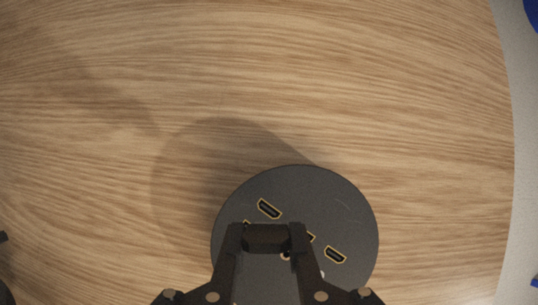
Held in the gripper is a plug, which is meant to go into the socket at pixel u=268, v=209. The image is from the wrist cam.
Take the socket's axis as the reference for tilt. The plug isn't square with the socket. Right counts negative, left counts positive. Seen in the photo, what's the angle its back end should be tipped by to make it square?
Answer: -2.8°
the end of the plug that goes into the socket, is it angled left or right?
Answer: right
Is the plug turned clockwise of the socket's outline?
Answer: No.
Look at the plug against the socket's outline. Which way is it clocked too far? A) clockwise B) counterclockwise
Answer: B
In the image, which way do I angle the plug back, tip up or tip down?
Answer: Tip down
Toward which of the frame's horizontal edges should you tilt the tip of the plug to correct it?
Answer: Toward the bottom edge
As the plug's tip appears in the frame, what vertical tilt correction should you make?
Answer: Tip tilted down
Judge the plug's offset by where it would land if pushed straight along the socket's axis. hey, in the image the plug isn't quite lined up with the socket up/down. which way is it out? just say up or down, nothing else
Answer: down
